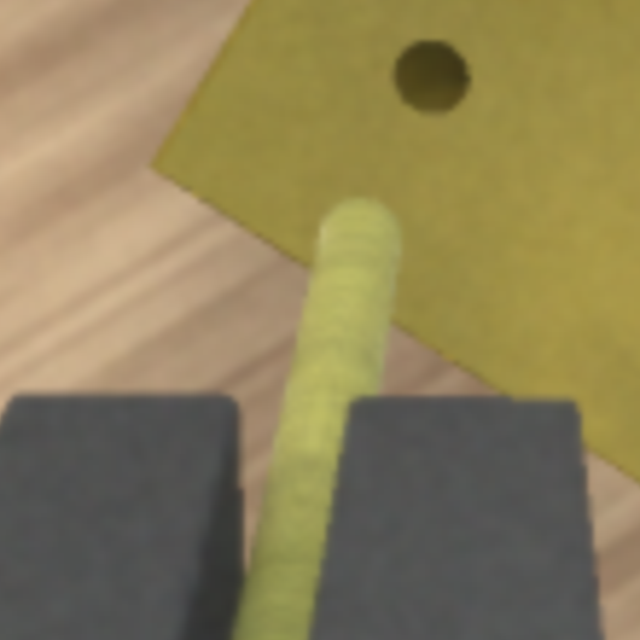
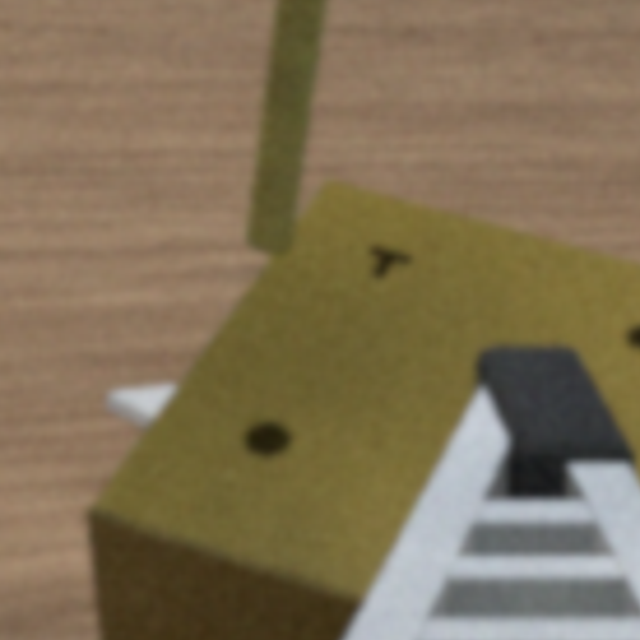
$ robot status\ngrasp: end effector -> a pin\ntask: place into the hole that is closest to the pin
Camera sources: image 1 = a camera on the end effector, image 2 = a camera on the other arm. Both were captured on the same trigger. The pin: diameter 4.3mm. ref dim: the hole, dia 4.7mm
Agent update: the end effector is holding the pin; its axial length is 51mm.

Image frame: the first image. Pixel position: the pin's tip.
(361, 235)
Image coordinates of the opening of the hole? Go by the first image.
(431, 77)
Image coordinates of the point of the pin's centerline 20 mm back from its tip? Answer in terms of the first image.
(333, 388)
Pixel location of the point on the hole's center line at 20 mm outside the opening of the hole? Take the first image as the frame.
(365, 178)
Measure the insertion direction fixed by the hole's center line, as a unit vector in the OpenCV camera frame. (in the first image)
[0.15, -0.35, 0.92]
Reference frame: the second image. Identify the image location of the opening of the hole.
(267, 439)
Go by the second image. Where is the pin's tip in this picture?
(268, 240)
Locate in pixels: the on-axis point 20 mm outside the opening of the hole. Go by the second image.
(259, 283)
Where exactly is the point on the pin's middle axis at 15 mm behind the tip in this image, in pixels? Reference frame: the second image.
(286, 112)
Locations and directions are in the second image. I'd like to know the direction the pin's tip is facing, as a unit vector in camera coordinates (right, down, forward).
[-0.07, 0.75, 0.66]
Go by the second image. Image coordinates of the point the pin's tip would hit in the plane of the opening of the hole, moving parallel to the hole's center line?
(278, 446)
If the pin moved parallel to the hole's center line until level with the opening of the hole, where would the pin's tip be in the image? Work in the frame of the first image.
(448, 96)
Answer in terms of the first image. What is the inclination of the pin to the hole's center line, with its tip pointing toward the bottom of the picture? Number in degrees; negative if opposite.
-2
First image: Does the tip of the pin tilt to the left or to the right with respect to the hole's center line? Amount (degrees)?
8° left
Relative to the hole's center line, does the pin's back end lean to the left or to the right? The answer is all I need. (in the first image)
right
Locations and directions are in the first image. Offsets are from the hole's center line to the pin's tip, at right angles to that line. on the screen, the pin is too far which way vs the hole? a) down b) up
a
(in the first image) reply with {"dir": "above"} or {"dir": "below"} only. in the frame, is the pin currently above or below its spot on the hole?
{"dir": "below"}
